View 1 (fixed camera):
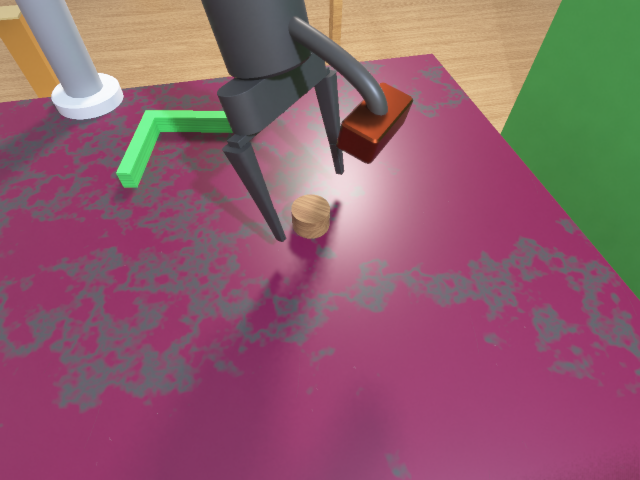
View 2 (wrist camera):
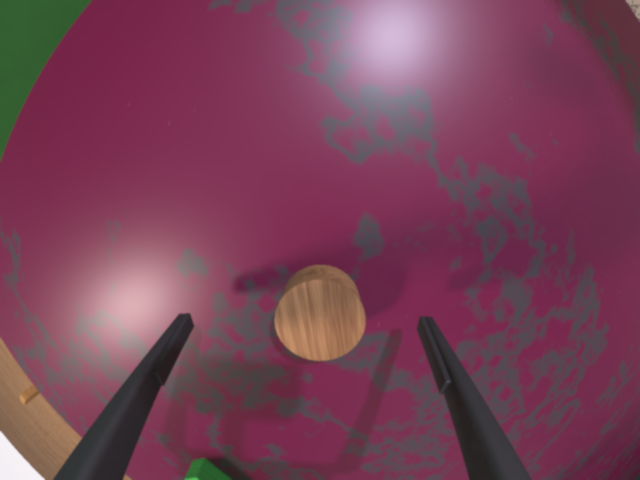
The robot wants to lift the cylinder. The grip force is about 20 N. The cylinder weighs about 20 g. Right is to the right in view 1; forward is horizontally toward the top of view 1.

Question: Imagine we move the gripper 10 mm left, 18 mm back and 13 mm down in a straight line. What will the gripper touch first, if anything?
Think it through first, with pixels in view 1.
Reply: Path of the gripper's tip: (313, 204) to (303, 225)
Height above the table: 23 mm to 10 mm
Nothing is in the way.
Answer: Nothing
